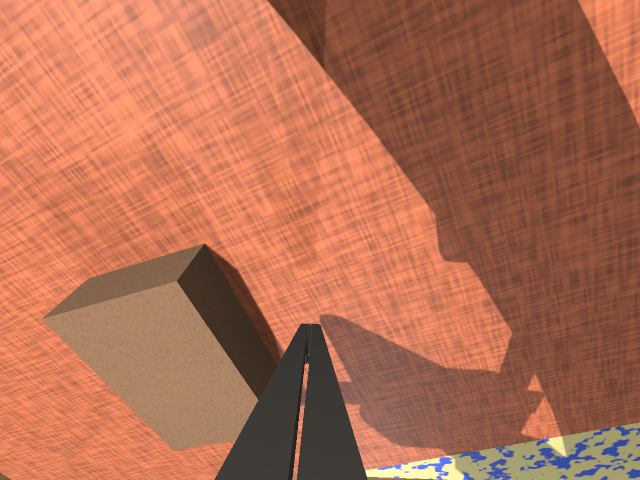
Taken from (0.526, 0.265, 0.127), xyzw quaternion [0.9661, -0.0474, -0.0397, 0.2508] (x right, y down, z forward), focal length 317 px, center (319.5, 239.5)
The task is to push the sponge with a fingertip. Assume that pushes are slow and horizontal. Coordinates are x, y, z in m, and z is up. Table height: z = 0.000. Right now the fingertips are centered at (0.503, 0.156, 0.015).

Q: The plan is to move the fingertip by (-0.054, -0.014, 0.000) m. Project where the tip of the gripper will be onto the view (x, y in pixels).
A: (210, 352)

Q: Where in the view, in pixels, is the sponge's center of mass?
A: (187, 357)

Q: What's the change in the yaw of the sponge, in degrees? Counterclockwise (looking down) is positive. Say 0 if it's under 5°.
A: 0
